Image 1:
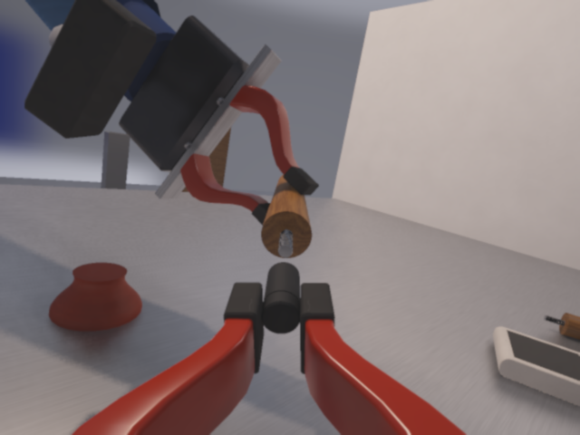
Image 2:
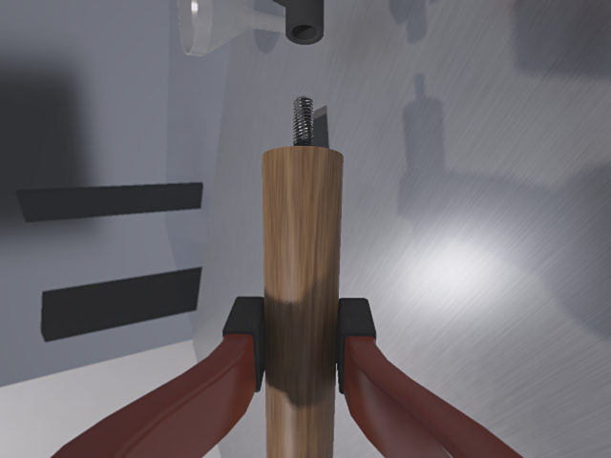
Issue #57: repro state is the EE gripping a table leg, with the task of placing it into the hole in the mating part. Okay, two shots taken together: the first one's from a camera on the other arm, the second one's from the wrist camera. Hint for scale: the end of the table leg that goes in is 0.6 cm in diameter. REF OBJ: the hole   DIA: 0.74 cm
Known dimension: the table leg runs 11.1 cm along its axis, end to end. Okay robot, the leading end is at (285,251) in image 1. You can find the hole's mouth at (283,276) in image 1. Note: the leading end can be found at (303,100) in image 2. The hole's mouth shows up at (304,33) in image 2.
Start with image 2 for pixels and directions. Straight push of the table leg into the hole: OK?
Yes. It's lined up and straight, so slide it straight in.
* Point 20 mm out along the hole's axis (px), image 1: (285,251)
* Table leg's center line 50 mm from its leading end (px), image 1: (288,212)
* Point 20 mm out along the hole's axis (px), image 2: (303,100)
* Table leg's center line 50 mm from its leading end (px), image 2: (301,273)
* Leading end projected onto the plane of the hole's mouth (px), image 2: (304,33)
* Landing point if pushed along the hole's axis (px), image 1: (283,276)
